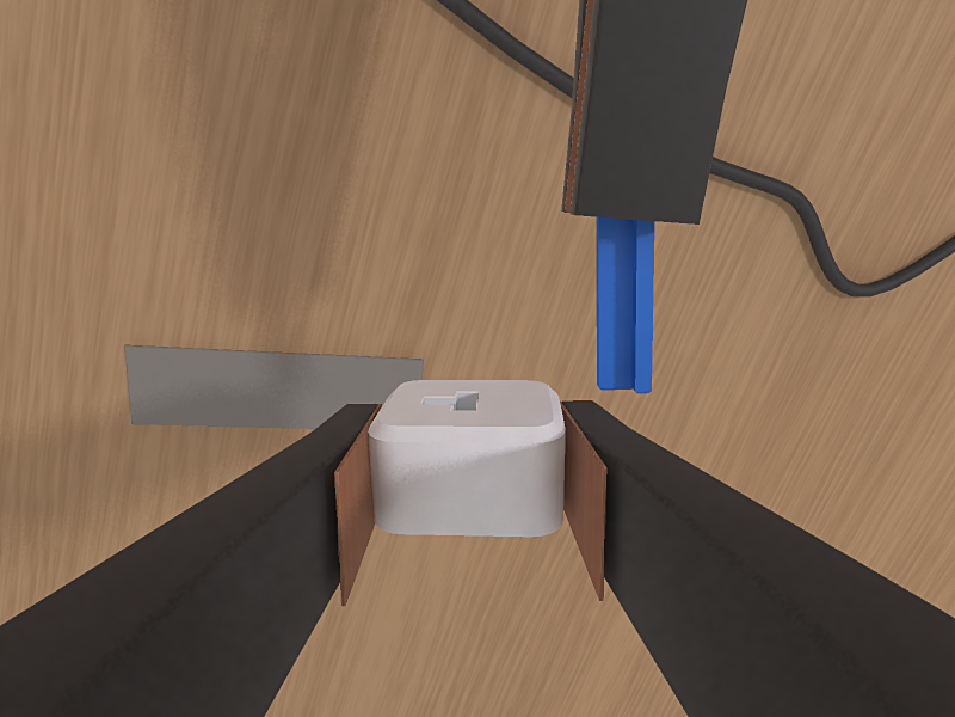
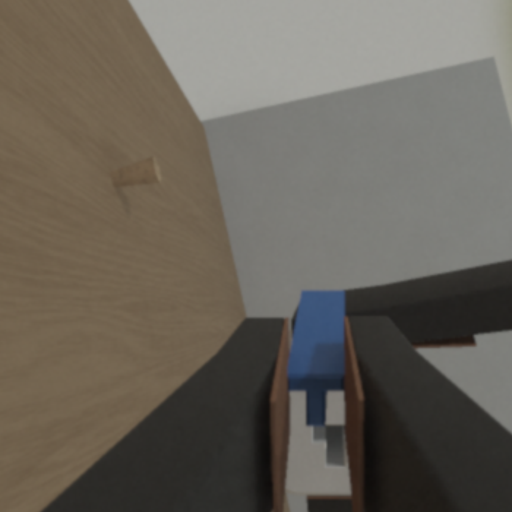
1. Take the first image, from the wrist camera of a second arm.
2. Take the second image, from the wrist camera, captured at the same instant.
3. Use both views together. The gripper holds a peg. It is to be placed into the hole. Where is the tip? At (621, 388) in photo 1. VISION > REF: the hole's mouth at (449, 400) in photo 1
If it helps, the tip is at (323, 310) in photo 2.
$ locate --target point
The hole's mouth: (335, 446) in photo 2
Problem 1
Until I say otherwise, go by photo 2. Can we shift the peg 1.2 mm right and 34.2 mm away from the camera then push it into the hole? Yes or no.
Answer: No. Swing the peg's back end 2° right, pivoting on its tip. Then make that move, and slide it straight in.
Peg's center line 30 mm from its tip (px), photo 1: (622, 233)
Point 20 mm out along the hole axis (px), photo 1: (446, 300)
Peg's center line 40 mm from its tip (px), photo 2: (316, 391)
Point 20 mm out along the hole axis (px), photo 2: (338, 493)
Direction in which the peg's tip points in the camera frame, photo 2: [0.01, -0.28, 0.96]
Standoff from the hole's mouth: 1.6 mm
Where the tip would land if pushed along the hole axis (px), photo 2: (323, 307)
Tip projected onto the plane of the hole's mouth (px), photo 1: (621, 395)
